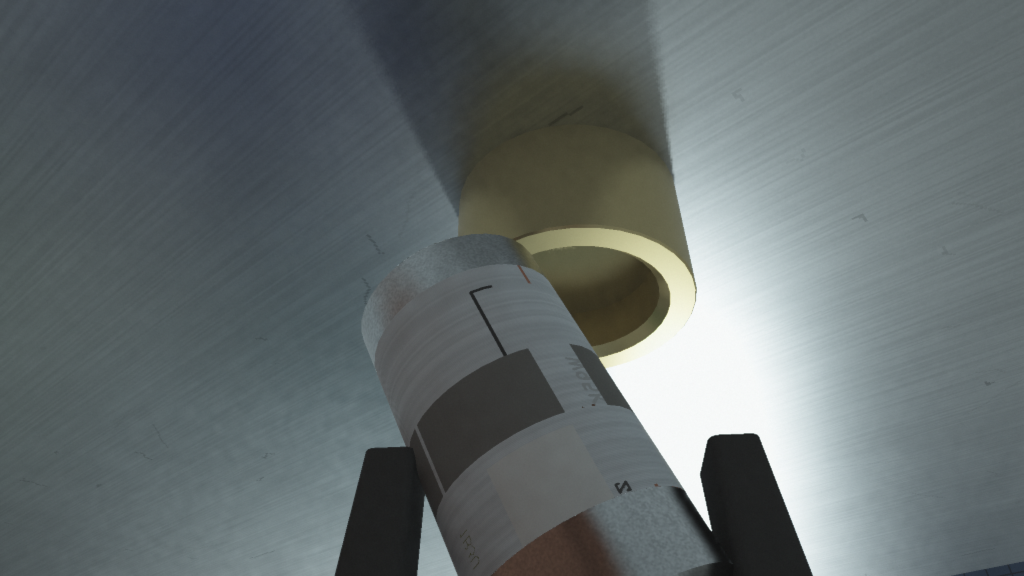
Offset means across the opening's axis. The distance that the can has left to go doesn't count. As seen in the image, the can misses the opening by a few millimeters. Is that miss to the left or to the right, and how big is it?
To the left, 23.7 mm

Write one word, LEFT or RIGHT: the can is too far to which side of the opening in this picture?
LEFT

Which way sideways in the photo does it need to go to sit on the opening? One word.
right

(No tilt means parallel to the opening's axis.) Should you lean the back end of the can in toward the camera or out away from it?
away

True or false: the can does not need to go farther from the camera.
False

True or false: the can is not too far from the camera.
True

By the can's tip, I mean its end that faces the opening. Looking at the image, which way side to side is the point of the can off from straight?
Left

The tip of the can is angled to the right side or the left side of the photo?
It is angled to the left side.
